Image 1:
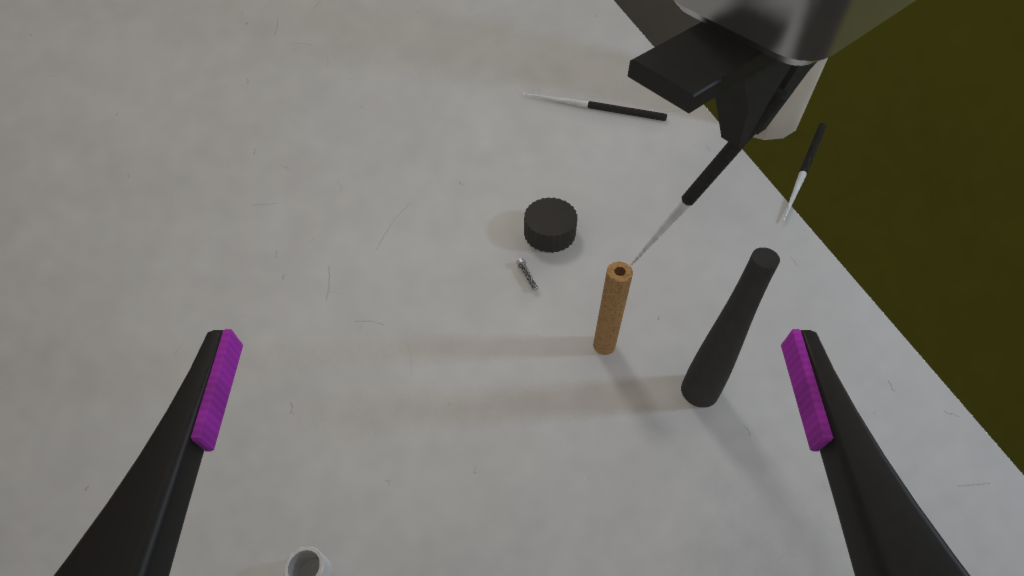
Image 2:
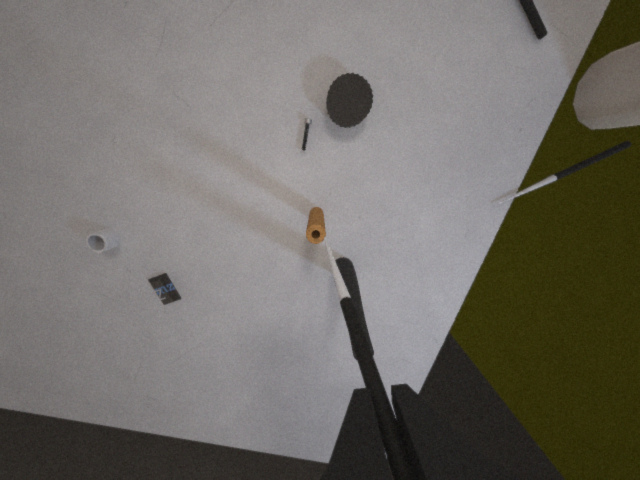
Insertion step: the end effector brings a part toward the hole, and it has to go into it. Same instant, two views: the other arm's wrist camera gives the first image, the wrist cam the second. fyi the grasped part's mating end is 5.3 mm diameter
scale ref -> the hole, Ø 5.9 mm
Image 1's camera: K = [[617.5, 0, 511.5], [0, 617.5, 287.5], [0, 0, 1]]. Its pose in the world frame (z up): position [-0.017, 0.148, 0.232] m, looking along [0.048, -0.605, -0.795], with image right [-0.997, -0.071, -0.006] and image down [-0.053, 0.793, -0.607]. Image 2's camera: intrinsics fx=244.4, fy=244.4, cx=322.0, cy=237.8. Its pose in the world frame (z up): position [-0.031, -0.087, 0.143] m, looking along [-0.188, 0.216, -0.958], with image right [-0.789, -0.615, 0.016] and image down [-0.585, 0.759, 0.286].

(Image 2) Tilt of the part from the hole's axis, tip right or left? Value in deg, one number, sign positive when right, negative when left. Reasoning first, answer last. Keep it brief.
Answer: Tip at (324, 237)
50 mm back along its center line: (343, 293)
If it were straight, that would be at (327, 269)
The difference has a component of 16.2 px right
At about 2.16 px/mm, that's 16.2 / 2.16 = 7.5 mm
Its back end leans asin(7.5 / 50) = 9° that way, so its tip points left
Answer: -9

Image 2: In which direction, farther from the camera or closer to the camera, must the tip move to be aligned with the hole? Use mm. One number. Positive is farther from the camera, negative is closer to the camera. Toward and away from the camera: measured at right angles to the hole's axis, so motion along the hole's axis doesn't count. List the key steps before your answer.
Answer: Image 2: tip at (324, 237), hole at (315, 234)
Image 1: tip at (631, 264), hole at (619, 271)
Let g be the gap along the axis, d the offset away from image 2's camera, and s the offset to the right in image 2
s ≈ 5.6 mm
In image 2 it looks 2.1 mm out along the axis: 0.27 g + 0.96 d - 0.06 s = 2.1
In image 1 it looks 4.3 mm out along the axis: 0.64 g - 0.49 d + 0.59 s = 4.3
Solving: g = 2.9 mm, d = 1.7 mm
Answer: -1.7

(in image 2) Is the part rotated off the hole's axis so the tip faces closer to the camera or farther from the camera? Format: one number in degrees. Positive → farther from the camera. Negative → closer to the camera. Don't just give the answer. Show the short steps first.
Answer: Tip at (324, 237)
50 mm back along its center line: (343, 293)
If it were straight, that would be at (327, 269)
The difference has a component of 26.6 px farther from the camera
At about 1.96 px/mm, that's 26.6 / 1.96 = 13.6 mm
Its back end leans asin(13.6 / 50) = 16° that way, so its tip points closer to the camera
Answer: -16

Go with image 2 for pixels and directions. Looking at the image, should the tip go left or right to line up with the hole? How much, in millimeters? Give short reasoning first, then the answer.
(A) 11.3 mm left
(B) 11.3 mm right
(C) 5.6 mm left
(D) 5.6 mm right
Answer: Tip at (324, 237), hole at (315, 234)
Gap along the axis ≈ 2.8 mm
Pushed straight in, it lands at (324, 236)
Its miss has a component of 8.5 px right
Scale that way ≈ 1.52 px/mm
Offset = 8.5 / 1.52 = 5.6 mm
Answer: C
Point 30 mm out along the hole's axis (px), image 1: (628, 230)
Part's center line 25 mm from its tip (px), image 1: (654, 238)
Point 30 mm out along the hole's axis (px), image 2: (315, 249)
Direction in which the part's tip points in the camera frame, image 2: [-0.17, -0.53, 0.83]
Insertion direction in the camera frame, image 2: [-0.02, -0.29, 0.96]
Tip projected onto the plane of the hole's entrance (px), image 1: (630, 268)

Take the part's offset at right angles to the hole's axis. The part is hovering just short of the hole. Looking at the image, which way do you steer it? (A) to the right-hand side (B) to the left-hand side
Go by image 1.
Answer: B

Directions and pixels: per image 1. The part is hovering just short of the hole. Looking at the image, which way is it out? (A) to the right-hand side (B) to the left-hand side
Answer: A
